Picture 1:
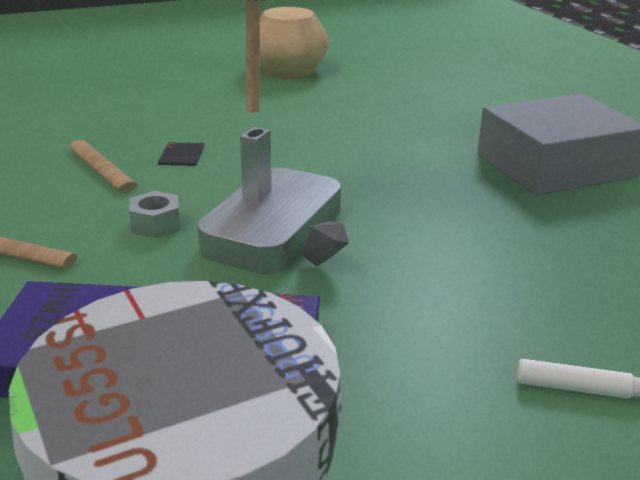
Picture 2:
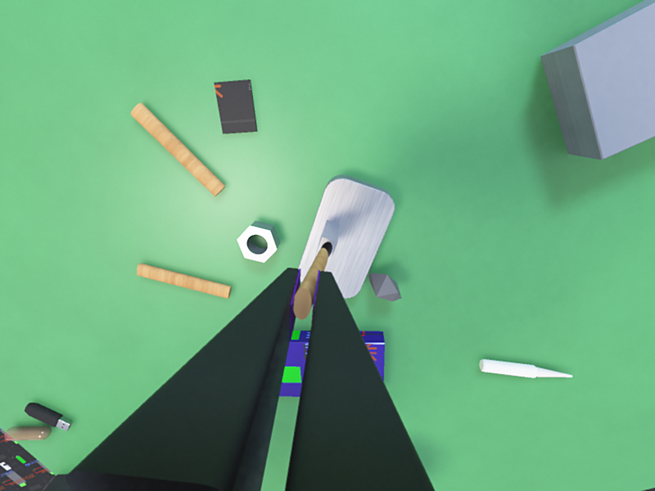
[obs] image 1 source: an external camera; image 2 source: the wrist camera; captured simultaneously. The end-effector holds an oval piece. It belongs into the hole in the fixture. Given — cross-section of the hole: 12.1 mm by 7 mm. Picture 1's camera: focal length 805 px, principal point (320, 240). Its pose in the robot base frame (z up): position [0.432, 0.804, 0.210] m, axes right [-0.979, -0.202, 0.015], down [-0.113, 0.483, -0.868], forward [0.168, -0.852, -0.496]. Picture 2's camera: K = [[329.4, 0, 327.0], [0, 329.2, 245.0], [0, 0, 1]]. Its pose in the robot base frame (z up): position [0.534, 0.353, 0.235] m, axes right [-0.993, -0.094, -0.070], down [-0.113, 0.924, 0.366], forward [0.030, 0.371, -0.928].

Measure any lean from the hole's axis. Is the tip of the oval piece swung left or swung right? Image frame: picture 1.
It's swung left.

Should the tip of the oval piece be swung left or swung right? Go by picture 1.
It should be swung right.

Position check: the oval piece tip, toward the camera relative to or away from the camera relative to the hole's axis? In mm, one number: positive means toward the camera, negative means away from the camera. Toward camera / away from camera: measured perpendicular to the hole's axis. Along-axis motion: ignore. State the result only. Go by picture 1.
-1

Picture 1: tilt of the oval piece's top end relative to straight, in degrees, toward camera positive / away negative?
-11°

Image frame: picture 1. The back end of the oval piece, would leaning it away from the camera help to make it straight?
No

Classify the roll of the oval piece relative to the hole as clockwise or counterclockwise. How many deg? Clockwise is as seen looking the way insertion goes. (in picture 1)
counterclockwise, 14°
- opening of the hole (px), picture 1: (255, 133)
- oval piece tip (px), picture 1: (252, 111)
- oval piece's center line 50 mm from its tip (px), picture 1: (252, 9)
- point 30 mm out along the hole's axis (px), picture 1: (254, 76)
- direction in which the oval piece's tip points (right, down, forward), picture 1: [-0.03, 0.95, 0.31]
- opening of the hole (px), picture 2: (326, 250)
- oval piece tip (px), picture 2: (322, 257)
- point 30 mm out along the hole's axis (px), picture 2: (321, 272)
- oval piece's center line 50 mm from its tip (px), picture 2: (311, 282)
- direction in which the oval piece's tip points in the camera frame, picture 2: [0.08, -0.17, 0.98]
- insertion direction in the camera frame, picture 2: [0.07, -0.37, 0.93]
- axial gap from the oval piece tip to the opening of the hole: 12 mm
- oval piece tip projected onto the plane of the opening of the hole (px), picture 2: (324, 250)
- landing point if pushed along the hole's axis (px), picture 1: (253, 132)
